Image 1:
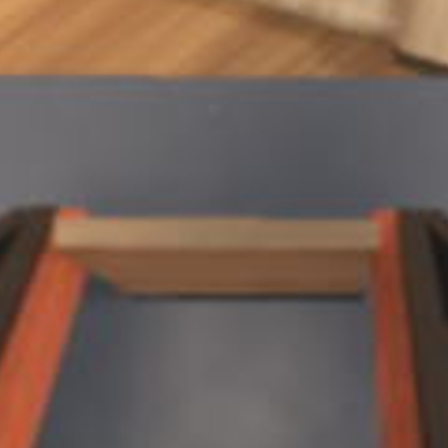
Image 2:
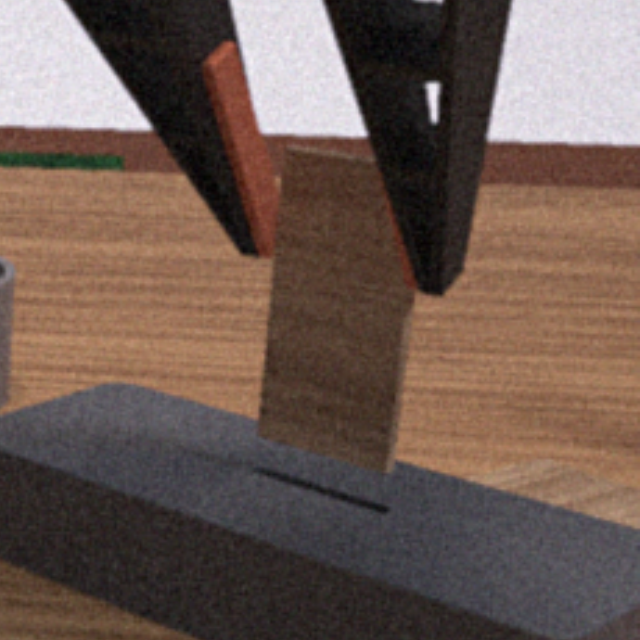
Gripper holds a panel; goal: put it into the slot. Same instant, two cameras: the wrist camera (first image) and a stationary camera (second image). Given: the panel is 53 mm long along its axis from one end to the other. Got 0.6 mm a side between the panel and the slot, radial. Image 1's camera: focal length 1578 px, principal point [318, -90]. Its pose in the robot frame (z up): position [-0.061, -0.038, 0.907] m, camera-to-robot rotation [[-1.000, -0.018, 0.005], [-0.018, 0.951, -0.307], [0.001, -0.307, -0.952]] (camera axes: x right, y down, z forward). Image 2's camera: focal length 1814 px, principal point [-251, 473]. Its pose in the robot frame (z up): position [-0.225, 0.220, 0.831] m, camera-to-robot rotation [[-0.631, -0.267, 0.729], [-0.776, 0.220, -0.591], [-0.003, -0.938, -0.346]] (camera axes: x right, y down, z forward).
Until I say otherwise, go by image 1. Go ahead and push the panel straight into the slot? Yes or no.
Yes. It's lined up and straight, so slide it straight in.
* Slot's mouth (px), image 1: [247, 285]
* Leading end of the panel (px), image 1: [244, 282]
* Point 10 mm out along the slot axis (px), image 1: [243, 277]
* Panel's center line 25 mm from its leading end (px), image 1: [233, 263]
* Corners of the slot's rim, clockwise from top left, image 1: [130, 269], [364, 270], [364, 300], [129, 299]
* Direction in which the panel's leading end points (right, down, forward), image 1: [0.00, 0.30, 0.95]
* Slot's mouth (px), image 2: [319, 489]
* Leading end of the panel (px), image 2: [323, 453]
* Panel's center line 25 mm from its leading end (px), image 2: [337, 319]
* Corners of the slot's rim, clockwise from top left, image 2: [249, 471], [260, 467], [394, 508], [383, 513]
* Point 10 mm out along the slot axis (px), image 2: [325, 437]
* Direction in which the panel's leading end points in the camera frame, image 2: [0.01, 0.94, 0.35]
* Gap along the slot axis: 6.9 mm
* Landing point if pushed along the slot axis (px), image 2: [319, 489]
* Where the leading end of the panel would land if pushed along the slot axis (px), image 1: [247, 287]
